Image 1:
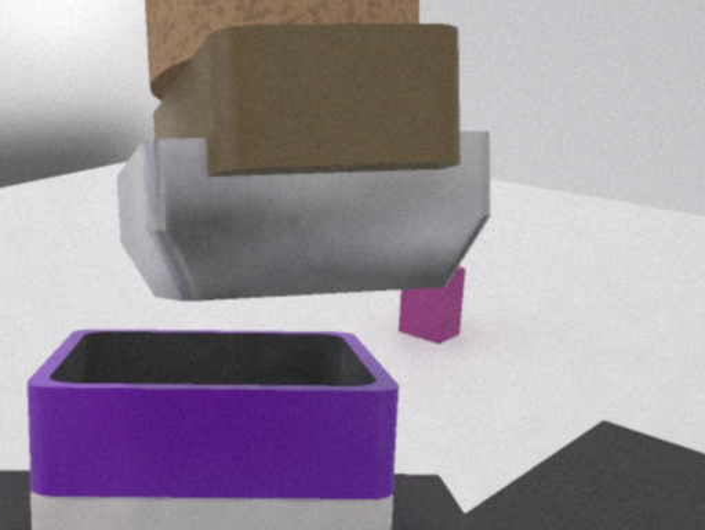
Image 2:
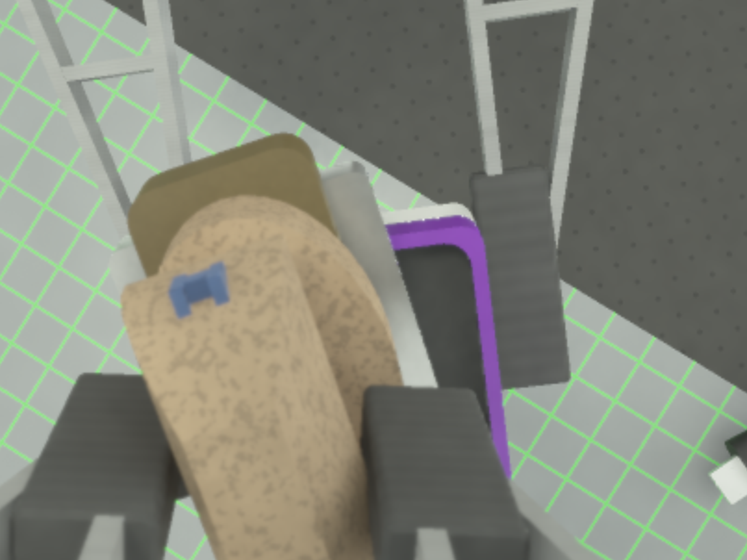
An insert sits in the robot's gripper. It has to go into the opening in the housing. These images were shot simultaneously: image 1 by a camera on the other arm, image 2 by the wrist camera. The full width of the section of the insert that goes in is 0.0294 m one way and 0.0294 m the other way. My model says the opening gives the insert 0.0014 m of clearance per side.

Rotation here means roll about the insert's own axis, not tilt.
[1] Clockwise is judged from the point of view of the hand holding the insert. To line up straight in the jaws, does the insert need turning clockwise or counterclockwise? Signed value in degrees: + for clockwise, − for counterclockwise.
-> 21
